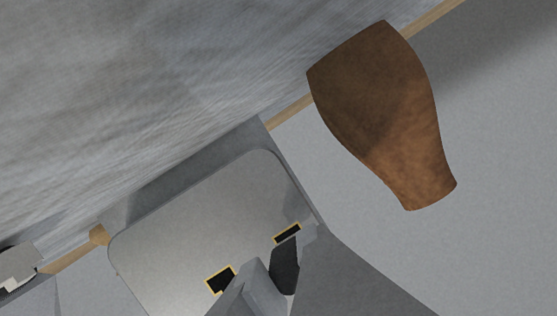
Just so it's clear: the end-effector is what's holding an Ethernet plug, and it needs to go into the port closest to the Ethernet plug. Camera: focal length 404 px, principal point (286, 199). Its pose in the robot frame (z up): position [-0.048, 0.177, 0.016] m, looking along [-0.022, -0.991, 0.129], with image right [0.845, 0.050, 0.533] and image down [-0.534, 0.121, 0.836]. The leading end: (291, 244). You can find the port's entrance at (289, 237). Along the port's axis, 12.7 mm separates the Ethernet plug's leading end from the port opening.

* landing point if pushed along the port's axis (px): (289, 237)
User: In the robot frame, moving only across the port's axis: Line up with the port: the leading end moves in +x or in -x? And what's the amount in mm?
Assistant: 0 mm
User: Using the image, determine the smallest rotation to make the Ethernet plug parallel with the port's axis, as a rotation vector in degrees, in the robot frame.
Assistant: [0, 0, -4]
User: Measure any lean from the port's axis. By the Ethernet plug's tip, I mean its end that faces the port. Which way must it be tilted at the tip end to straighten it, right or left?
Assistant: left
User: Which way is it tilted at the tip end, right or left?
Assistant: right
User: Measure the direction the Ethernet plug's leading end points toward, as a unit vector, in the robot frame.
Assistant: [0.06, -1.00, 0.00]
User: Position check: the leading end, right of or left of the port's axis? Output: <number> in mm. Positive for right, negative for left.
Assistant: 0
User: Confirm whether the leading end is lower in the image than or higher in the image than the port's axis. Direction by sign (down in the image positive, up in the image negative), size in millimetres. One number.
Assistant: 0
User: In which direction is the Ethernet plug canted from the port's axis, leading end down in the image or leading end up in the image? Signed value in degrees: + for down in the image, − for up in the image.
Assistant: -2
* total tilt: 4 degrees
